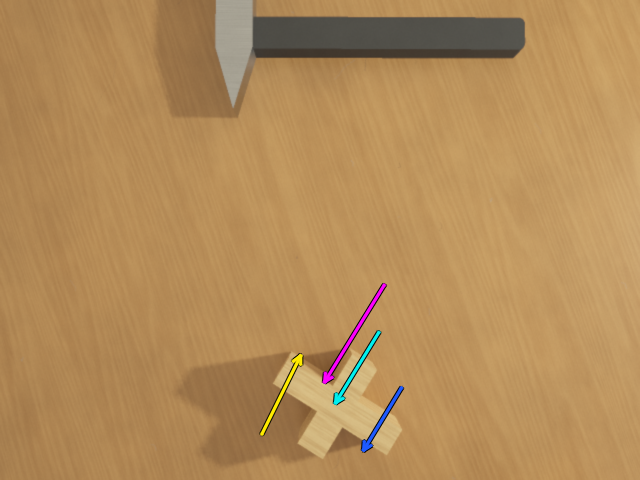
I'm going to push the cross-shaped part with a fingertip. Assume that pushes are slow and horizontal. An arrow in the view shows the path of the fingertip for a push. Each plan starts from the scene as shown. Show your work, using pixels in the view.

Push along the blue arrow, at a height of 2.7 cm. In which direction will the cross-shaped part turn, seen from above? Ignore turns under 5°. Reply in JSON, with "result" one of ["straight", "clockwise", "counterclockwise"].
Center of mass: (336, 400)
Path: (401, 387) to (363, 450)
Looking along the push, its line passes 2.5 cm left of the center of mass.
Pushing on the left turns it clockwise.
Answer: {"result": "clockwise"}

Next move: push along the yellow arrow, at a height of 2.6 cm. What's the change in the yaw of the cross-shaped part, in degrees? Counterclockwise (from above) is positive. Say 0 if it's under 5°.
Center of mass: (336, 400)
Path: (261, 434) to (300, 355)
Looking along the push, its line passes 2.9 cm left of the center of mass.
Pushing on the left turns it clockwise.
Answer: -41
